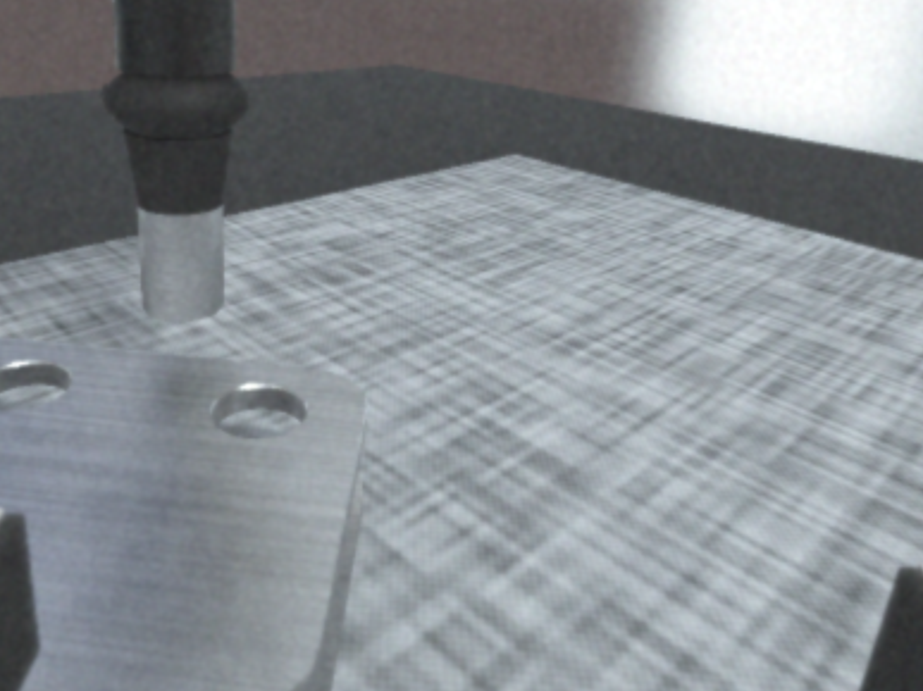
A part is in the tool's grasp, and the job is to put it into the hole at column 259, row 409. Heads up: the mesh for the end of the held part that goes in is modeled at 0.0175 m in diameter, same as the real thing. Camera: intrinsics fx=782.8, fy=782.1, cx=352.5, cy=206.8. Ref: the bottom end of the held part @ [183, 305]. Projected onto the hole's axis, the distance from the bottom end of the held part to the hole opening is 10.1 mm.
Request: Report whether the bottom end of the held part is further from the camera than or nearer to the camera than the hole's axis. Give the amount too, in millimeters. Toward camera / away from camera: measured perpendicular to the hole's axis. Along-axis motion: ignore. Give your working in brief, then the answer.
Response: Tip at [183, 305], hole at [259, 409]
Gap along the axis ≈ 10.1 mm
Pushed straight in, it lands at [185, 347]
Its miss has a component of 66.1 px further from the camera
Scale that way ≈ 2.49 px/mm
Offset = 66.1 / 2.49 = 26.5 mm
=> 26.5 mm further
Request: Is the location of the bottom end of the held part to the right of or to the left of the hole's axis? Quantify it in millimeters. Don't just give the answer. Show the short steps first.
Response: Tip at [183, 305], hole at [259, 409]
Gap along the axis ≈ 10.1 mm
Pushed straight in, it lands at [185, 347]
Its miss has a component of 73.1 px to the left
Scale that way ≈ 4.92 px/mm
Offset = 73.1 / 4.92 = 14.9 mm
=> 14.9 mm left
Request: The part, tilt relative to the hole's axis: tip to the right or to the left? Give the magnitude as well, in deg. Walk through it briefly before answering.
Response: Tip at [183, 305]
50 mm back along its center line: [177, 73]
If it were straight, that would be at [177, 74]
The difference has a component of 0.0 px to the left
At about 5.18 px/mm, that's 0.0 / 5.18 = 0.0 mm
Its tail end leans asin(0.0 / 50) = 0° that way
=> 0°
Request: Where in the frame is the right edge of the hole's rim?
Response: [305, 407]
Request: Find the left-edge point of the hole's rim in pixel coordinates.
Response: [211, 412]
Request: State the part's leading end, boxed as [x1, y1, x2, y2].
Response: [144, 290, 222, 322]
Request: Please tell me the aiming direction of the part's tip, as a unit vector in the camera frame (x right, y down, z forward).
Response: [-0.04, 0.96, 0.29]
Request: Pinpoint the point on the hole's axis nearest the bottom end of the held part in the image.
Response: [259, 363]
